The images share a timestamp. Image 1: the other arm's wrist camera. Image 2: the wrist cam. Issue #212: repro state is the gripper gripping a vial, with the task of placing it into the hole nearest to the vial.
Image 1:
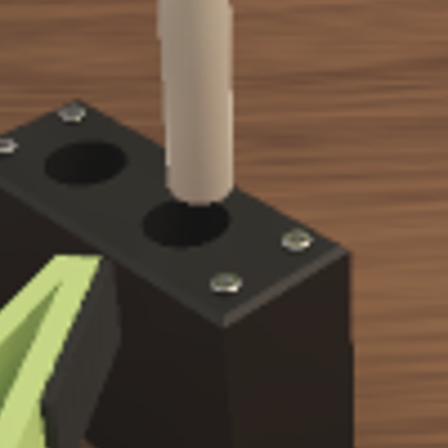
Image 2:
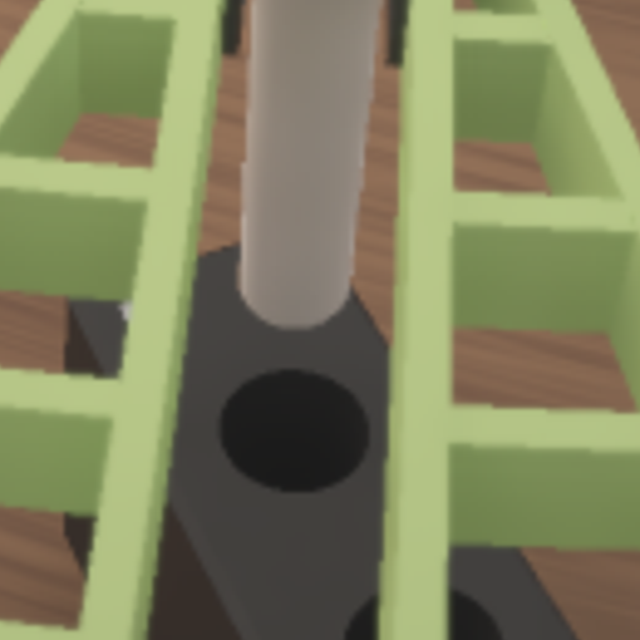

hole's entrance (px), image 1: (186, 222)
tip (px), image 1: (201, 187)
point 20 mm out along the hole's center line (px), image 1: (175, 106)
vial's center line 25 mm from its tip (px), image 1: (195, 30)
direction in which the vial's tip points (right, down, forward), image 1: [-0.02, 0.85, 0.53]
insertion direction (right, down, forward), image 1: [0.01, 0.84, 0.54]
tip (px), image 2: (293, 289)
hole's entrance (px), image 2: (294, 429)
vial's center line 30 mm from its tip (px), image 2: (313, 42)
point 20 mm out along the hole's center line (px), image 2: (316, 292)
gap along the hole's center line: 11 mm
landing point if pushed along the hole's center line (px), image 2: (283, 360)
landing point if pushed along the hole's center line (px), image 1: (206, 248)
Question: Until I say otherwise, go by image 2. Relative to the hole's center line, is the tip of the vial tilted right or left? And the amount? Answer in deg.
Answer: right, 2°
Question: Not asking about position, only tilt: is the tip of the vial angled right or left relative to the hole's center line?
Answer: right
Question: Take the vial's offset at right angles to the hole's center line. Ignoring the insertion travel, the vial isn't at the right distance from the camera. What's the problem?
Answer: It's too far from the camera.
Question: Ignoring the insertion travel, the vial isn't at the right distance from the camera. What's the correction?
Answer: Bring it closer to the camera.
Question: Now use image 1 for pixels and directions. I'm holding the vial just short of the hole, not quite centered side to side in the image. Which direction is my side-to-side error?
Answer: Rightward.
